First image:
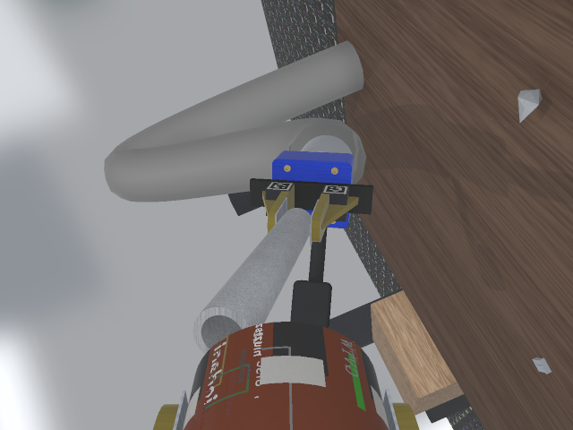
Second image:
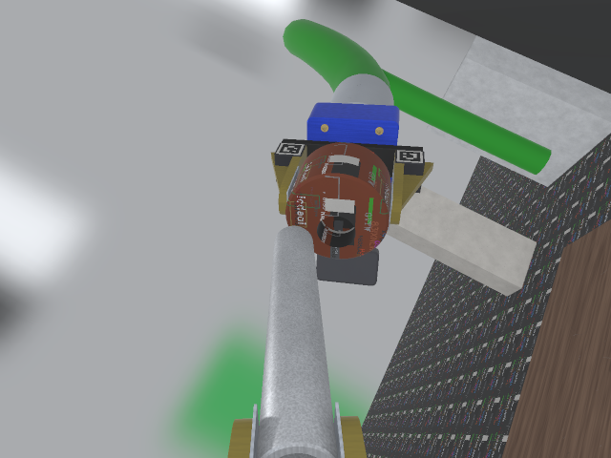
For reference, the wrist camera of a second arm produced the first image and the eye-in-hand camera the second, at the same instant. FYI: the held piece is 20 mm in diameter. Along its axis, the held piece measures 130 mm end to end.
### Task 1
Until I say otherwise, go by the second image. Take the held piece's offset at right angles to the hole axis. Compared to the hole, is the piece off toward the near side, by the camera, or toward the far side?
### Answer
Toward the far side, 4.9 mm.

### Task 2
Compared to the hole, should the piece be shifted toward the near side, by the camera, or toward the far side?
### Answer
Toward the near side, 4.9 mm.

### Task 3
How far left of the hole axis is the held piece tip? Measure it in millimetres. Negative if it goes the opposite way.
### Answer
19.6

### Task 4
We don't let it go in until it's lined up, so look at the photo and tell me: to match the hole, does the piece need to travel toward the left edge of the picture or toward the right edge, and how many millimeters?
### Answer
Toward the right edge, 19.6 mm

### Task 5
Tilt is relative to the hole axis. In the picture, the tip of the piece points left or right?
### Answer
left

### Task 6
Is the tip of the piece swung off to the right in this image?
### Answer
No.

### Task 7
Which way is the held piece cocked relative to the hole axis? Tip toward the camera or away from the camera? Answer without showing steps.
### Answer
away

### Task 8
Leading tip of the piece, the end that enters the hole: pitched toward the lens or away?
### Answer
Away

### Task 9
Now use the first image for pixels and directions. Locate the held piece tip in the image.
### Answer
(222, 335)

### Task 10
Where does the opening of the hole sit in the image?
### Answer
(286, 368)

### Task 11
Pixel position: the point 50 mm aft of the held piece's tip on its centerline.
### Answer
(263, 274)

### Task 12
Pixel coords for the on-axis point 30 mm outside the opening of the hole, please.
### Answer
(285, 300)

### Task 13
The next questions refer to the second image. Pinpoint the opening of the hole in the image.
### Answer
(336, 232)

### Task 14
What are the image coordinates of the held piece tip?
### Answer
(293, 243)

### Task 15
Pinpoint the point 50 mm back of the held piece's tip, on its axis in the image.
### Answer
(294, 295)

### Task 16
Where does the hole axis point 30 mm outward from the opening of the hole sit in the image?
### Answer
(328, 269)

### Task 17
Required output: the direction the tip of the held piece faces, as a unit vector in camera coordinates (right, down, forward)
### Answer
[-0.03, -0.40, 0.92]

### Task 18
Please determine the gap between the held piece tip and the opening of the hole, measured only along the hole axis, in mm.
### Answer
12.7 mm

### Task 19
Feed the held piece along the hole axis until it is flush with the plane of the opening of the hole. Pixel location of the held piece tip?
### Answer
(298, 229)

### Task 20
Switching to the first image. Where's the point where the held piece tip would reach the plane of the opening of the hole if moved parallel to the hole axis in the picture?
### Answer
(216, 367)

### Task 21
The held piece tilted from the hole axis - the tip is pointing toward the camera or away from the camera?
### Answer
toward
